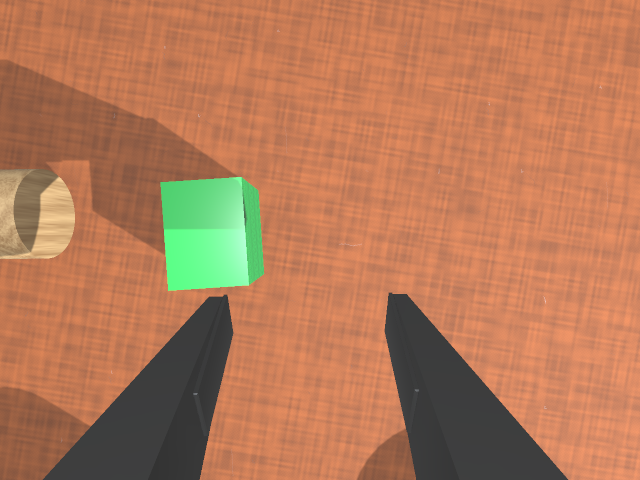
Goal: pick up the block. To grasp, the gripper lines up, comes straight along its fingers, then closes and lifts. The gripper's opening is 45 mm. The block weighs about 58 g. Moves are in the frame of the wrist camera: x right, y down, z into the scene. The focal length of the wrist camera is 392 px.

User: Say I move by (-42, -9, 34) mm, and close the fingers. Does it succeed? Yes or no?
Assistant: No

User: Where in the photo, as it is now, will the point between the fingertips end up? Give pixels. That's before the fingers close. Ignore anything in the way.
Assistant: (199, 273)

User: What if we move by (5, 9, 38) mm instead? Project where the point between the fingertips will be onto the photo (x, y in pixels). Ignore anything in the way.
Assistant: (324, 317)

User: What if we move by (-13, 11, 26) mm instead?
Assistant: (272, 330)

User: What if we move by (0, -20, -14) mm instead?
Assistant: (307, 244)

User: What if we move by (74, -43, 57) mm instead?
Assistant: (483, 189)

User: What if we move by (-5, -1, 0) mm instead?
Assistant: (291, 308)

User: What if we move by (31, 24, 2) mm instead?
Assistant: (414, 393)

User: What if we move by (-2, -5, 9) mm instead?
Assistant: (302, 291)
